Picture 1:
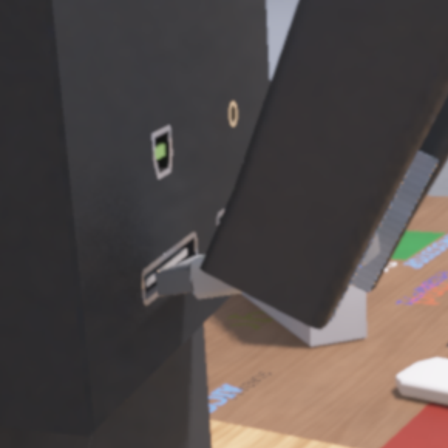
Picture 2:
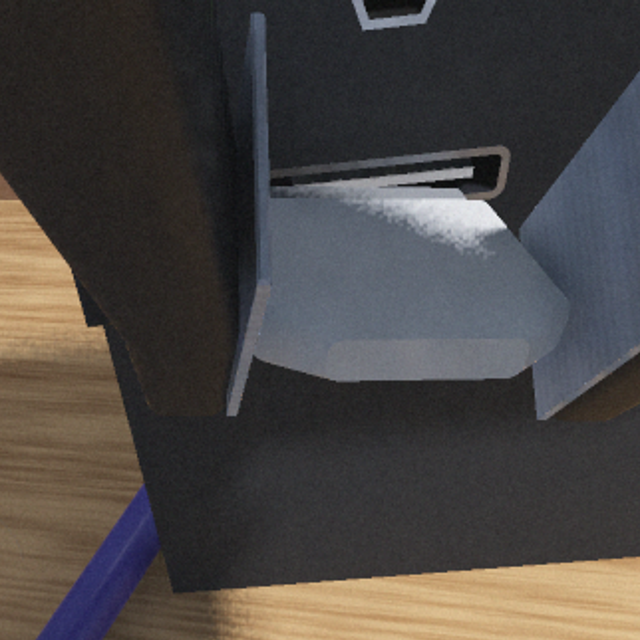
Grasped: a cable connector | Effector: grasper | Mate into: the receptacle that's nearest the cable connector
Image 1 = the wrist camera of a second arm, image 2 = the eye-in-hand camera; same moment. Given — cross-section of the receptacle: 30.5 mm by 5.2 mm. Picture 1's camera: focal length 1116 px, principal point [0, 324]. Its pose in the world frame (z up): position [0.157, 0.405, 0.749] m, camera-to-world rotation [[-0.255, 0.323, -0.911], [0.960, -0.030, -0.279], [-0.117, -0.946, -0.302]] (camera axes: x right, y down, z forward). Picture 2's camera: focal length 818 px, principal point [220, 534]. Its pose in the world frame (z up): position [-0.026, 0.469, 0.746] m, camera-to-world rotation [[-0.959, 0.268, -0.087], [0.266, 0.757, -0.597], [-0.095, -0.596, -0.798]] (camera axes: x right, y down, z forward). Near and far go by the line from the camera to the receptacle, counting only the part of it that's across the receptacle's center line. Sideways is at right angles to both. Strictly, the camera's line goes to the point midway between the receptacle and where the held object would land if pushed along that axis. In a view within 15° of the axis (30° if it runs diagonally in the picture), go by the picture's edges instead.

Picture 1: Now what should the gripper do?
Swing the cable connector's tail end 9.6° toward the bottom of the picture and 2.2° toward the viewer, pivoting on its leading end. Twist it 8.8° anticlockwise, as seen from its tail end. Shift the cable connector 0.002 m toward the top of the picture and 0.005 m away from the viewer. Then push it straight in.
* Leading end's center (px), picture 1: [178, 275]
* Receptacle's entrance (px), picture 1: [171, 266]
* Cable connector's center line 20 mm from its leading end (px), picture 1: [276, 260]
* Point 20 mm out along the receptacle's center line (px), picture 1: [265, 269]
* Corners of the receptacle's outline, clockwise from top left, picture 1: [143, 275], [194, 236], [196, 259], [145, 301]
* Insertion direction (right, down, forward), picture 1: [-0.87, -0.05, 0.49]
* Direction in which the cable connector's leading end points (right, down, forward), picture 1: [-0.88, 0.12, 0.45]
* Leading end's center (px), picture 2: [345, 204]
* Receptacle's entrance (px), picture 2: [383, 184]
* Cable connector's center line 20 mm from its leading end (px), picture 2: [382, 274]
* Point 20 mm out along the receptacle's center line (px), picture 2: [408, 275]
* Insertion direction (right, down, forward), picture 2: [-0.03, -0.80, 0.60]
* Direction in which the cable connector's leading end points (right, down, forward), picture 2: [-0.10, -0.69, 0.72]
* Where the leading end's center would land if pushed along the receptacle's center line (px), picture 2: [342, 189]
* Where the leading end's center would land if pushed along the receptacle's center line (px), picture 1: [162, 274]
